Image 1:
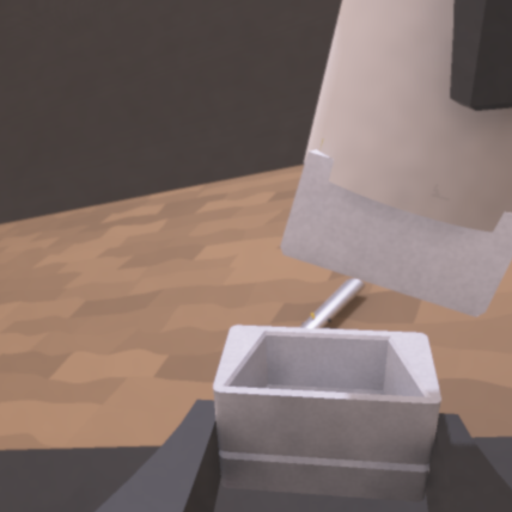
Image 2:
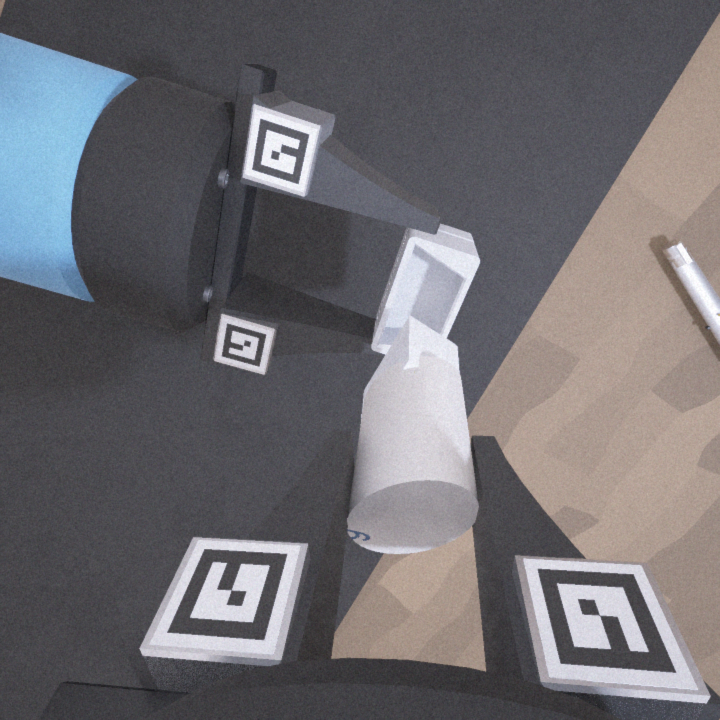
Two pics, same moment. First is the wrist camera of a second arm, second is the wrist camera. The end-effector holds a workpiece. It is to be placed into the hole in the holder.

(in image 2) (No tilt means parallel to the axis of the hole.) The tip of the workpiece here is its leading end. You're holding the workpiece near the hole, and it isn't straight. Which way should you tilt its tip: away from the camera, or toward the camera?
away
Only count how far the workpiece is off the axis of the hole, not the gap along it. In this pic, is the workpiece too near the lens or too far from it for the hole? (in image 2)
Too far
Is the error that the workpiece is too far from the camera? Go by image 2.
Yes
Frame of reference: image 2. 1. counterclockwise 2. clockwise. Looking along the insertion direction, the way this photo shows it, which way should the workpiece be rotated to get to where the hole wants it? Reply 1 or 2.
1
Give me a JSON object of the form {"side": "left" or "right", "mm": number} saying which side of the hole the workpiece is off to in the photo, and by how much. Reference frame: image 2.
{"side": "left", "mm": 2.9}
